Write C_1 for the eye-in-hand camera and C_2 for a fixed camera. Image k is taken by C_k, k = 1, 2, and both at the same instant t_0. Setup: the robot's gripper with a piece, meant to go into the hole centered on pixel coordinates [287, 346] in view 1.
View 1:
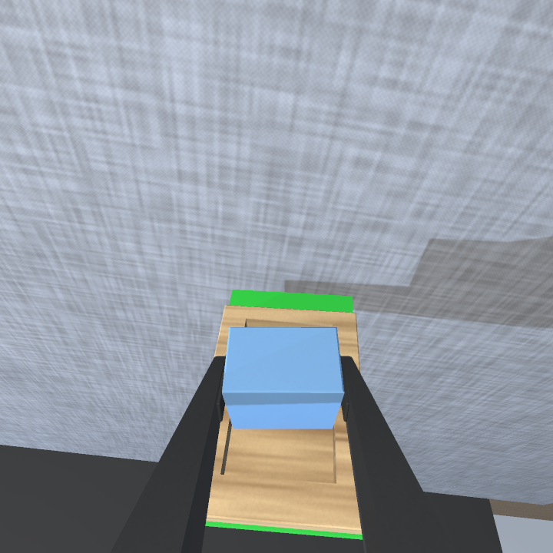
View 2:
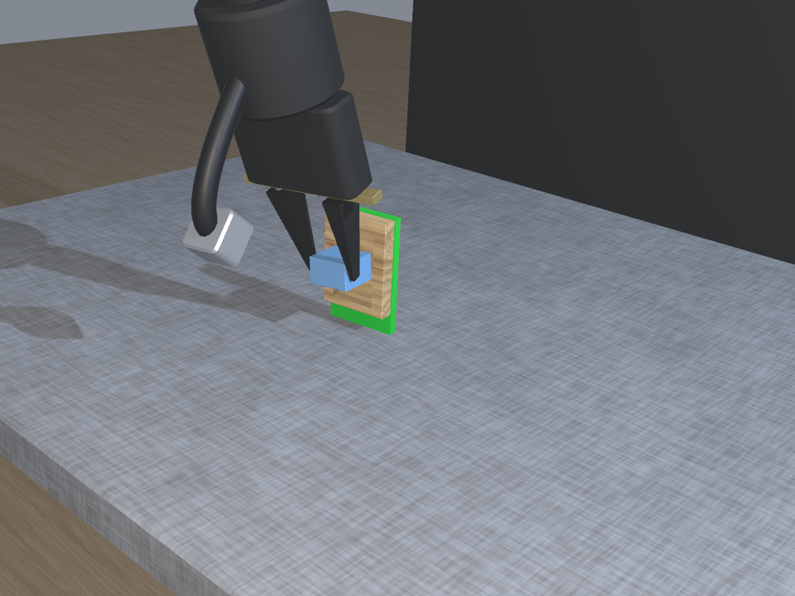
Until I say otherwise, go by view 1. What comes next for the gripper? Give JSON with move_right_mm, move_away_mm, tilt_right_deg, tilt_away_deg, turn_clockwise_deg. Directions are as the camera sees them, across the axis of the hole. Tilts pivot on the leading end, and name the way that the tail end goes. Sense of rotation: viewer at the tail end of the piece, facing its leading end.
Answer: {"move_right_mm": 1.4, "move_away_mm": 19.4, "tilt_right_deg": 0, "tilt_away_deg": 0, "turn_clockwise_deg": 4}
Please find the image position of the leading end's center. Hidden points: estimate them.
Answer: (282, 399)
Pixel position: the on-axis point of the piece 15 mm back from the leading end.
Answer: (282, 379)
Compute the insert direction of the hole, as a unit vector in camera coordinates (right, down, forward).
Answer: [0.00, 0.64, 0.77]
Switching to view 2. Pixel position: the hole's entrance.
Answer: (352, 287)
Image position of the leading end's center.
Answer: (353, 262)
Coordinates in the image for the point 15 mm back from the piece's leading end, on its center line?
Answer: (340, 268)
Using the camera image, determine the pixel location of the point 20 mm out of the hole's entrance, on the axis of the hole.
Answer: (335, 296)
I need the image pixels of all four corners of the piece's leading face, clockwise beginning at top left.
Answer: (336, 246), (370, 253), (371, 278), (336, 270)
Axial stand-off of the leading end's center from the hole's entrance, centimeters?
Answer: 0.02 cm
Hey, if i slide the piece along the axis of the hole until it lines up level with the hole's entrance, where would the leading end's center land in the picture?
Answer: (353, 262)
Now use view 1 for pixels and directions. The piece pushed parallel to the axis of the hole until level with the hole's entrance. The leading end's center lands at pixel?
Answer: (282, 399)
